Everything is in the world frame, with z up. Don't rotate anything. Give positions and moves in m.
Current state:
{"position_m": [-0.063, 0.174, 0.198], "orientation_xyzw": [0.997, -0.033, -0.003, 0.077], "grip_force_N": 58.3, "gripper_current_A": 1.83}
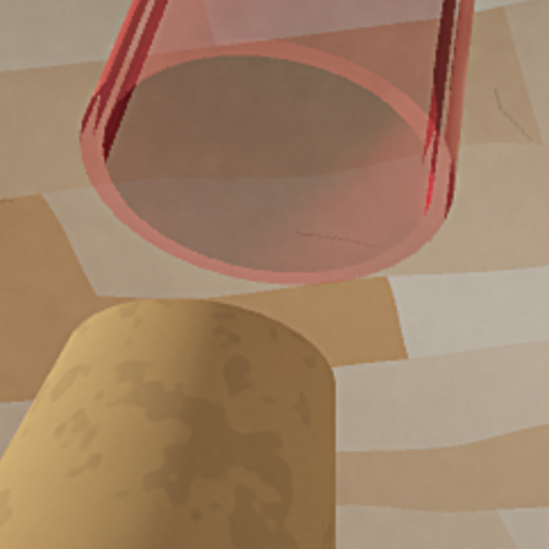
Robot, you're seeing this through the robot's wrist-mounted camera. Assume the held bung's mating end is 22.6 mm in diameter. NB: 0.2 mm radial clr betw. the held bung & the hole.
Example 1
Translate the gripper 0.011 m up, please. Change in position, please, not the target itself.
[0.000, 0.000, 0.011]
